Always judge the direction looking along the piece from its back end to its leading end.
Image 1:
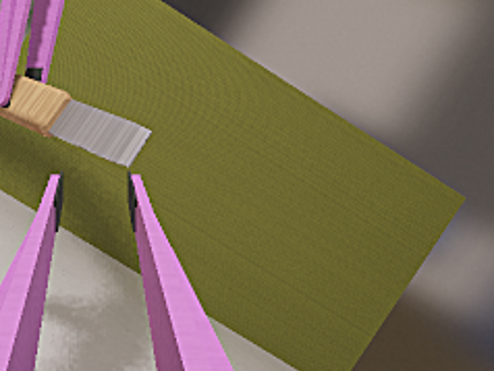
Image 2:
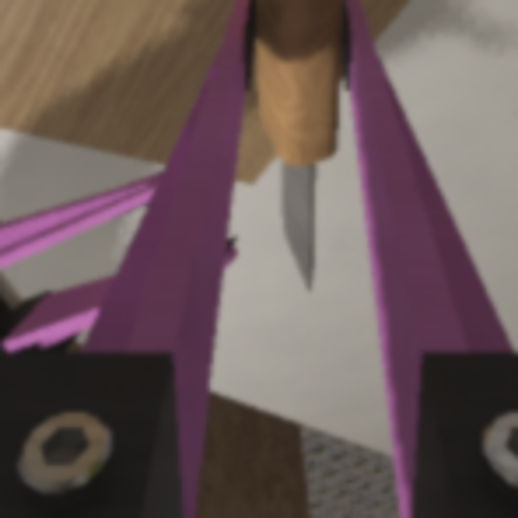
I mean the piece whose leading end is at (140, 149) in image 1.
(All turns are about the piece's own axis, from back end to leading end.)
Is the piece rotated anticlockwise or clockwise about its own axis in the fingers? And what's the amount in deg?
20° anticlockwise
